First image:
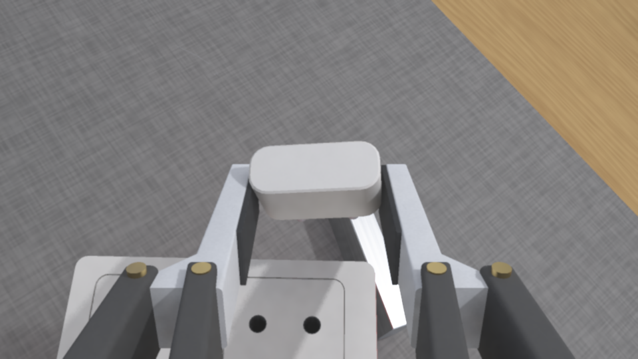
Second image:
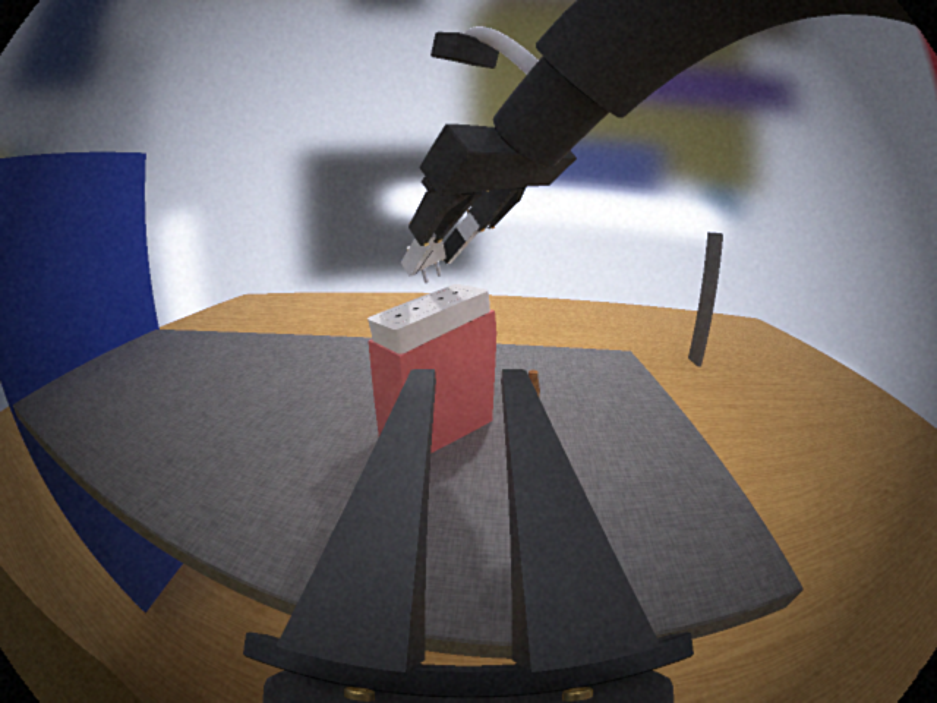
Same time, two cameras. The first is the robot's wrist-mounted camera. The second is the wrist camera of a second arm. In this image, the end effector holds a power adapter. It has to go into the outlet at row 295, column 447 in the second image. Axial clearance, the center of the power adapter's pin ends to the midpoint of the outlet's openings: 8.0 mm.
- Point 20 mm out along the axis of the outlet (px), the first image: [281, 312]
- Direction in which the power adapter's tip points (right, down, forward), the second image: [0.18, 0.83, 0.53]

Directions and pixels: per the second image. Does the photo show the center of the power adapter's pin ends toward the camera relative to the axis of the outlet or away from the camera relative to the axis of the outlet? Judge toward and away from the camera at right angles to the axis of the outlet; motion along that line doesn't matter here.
Away

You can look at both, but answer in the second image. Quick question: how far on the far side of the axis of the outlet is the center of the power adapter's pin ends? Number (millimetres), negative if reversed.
+38.7
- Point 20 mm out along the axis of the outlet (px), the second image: [445, 275]
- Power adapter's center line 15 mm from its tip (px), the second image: [430, 266]
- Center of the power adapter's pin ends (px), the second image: [433, 279]
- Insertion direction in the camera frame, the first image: [0.00, 0.42, 0.91]
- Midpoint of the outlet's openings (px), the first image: [284, 324]

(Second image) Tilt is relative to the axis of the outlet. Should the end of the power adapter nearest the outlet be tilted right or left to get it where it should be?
left

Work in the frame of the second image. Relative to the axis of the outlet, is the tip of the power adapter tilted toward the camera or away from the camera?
Away

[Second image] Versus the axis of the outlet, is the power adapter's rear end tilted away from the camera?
No
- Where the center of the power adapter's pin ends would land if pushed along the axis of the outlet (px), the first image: [327, 223]
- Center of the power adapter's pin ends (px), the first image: [327, 215]
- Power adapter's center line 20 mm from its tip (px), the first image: [321, 194]

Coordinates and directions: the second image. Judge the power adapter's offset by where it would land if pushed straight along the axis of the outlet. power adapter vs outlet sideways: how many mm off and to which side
12.2 mm, left

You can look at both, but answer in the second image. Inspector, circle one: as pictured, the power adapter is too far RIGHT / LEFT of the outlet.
Left
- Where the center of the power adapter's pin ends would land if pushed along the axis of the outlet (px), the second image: [434, 286]
